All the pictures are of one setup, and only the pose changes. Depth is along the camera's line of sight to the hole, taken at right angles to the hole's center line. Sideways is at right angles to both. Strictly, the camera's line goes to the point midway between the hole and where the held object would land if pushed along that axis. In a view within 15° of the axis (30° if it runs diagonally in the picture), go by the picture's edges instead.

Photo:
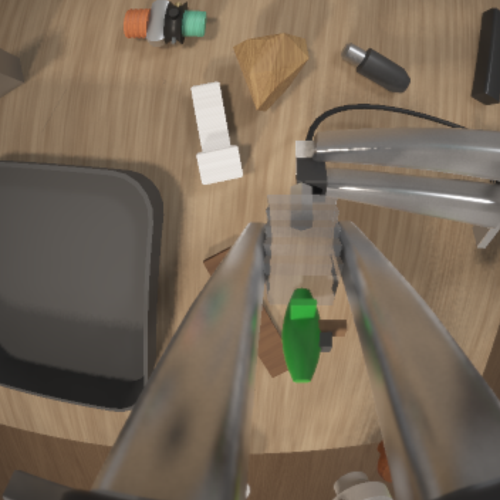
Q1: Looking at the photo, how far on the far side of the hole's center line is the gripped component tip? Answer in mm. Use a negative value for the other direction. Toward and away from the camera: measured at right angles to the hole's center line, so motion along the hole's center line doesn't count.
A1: -5.1

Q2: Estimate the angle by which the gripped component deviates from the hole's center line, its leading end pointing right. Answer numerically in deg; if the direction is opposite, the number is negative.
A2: 2
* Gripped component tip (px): [301, 190]
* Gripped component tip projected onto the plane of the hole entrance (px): [300, 184]

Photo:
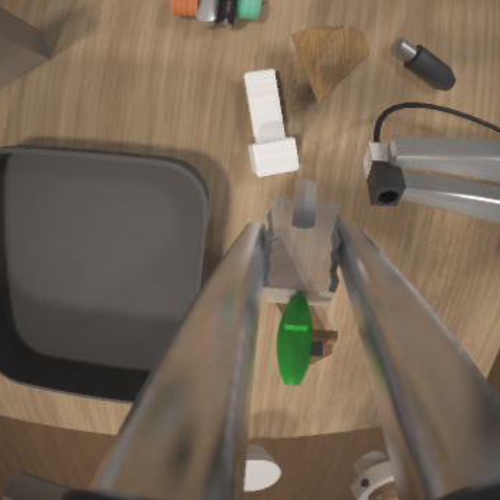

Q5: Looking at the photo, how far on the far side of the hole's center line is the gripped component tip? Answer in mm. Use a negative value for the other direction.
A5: -16.2

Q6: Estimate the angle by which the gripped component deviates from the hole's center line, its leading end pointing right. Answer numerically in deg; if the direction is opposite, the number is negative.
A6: 7
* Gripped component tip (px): [305, 185]
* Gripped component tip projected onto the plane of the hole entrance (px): [305, 182]

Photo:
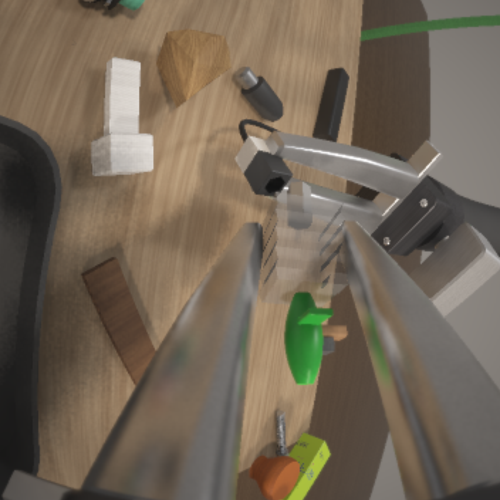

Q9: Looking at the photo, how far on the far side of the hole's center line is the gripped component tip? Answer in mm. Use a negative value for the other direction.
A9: -5.0

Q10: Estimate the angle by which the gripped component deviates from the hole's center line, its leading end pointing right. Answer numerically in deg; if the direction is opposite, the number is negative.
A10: 25
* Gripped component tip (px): [298, 187]
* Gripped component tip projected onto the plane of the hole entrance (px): [285, 168]

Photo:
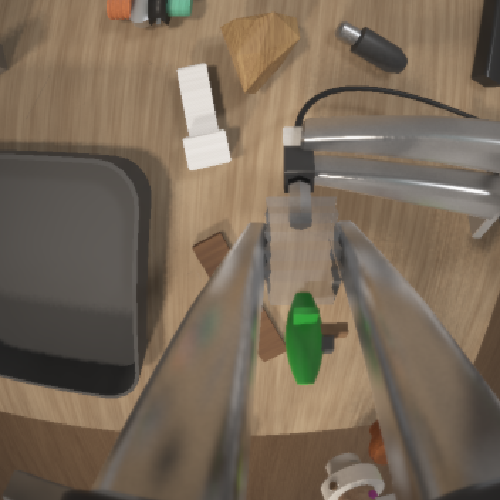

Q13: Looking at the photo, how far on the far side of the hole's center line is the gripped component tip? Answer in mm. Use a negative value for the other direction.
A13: 0.0

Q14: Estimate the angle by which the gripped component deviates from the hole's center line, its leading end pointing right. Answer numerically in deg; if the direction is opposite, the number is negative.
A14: 0
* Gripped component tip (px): [299, 187]
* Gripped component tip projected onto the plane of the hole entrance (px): [299, 183]
